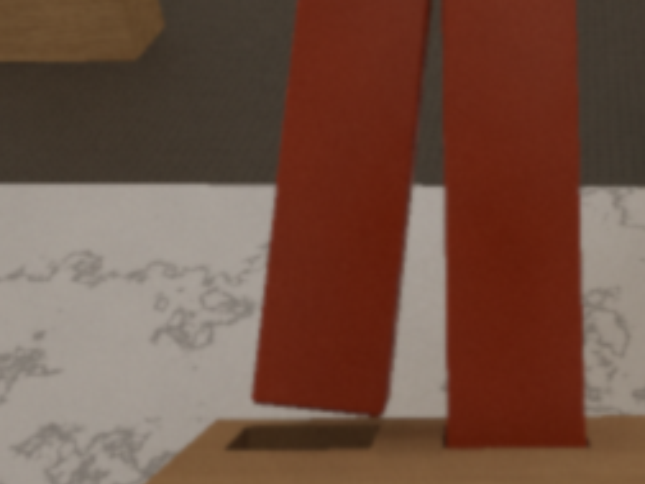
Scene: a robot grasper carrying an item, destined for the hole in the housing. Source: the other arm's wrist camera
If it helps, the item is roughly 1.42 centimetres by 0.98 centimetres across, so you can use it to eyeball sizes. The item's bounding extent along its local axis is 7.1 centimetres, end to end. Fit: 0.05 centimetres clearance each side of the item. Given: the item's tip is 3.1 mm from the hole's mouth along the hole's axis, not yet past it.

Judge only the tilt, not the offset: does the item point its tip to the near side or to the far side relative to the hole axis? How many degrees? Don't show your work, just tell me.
Far side, 1°

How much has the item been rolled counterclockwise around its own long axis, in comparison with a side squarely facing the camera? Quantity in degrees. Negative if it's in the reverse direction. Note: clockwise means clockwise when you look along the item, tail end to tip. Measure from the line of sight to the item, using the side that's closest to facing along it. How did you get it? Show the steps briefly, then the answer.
Across its tip, its midline runs from [263, 395] to [382, 408]
Square to the camera, that would run from [262, 397] to [382, 406]
So it's rolled about 7° clockwise
Answer: -7

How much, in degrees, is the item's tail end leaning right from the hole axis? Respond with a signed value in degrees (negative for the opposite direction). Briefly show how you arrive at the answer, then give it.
Tip at [323, 402]
30 mm back along its center line: [353, 131]
If it were straight, that would be at [322, 130]
The difference has a component of 30.3 px right
At about 8.94 px/mm, that's 30.3 / 8.94 = 3.4 mm
Its tail end leans asin(3.4 / 30) = 7° that way, so its tip points left
Answer: 7
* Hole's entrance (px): [305, 437]
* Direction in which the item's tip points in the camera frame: [-0.10, 0.99, -0.08]
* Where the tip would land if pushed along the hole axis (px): [323, 431]
